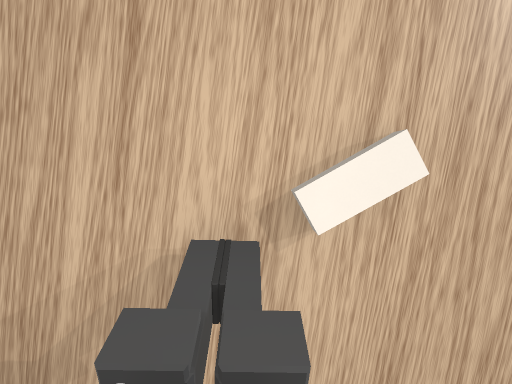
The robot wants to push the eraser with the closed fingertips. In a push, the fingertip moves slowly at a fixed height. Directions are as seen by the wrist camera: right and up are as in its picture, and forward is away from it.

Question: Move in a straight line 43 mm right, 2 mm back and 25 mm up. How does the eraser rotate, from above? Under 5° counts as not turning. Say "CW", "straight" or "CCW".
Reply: straight
